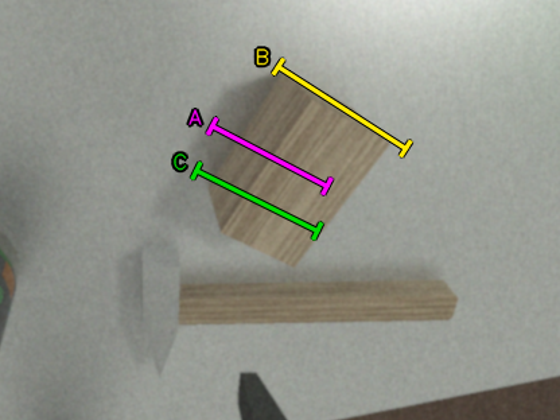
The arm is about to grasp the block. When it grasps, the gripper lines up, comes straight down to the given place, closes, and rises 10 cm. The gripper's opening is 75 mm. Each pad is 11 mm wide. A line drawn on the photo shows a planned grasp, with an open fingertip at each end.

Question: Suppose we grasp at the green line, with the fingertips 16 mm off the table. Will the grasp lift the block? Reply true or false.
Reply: true
